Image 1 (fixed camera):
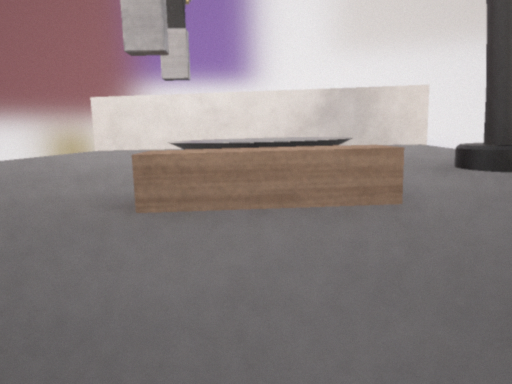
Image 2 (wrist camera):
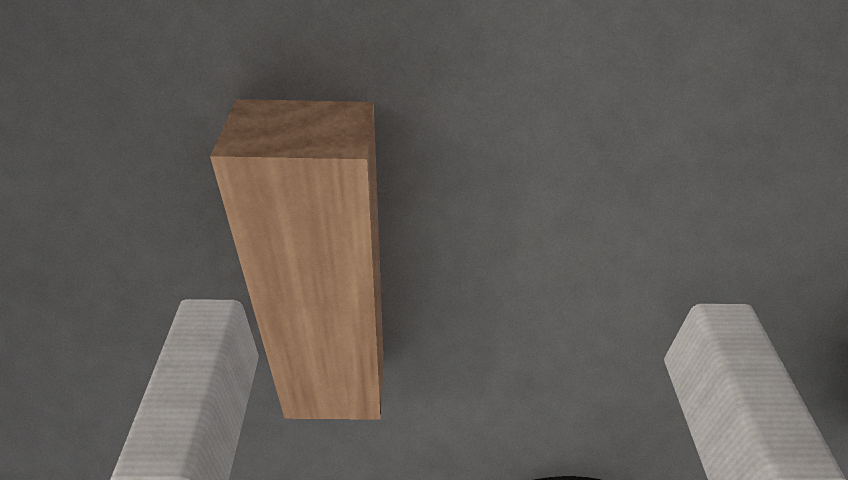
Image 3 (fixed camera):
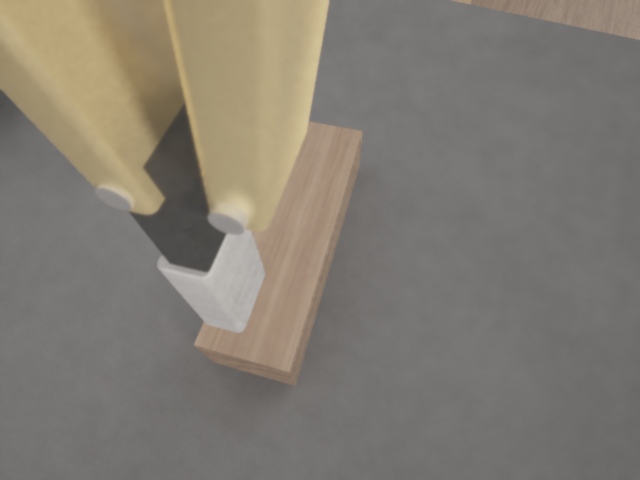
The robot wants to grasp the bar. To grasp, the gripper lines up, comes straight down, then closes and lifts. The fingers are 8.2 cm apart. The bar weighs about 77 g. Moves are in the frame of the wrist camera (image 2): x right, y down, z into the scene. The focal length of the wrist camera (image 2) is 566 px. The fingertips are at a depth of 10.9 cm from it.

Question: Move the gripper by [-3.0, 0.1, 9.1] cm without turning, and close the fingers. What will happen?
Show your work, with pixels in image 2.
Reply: Open fingertips: [246, 291] and [478, 293]
Their height above the table: 0.8 cm
Way in: clear.
The fingers overlap it by 1.9 cm from their tips.
Width at the pads: 3.8 cm
Once gripped, the pads press on it head-on.
Weight: about 77 g
Center of mass: [321, 288], 0.9 cm horizontally from the middle of where it's gripped
The pads can hold that.
Answer: It's held firmly, and lifts cleanly.
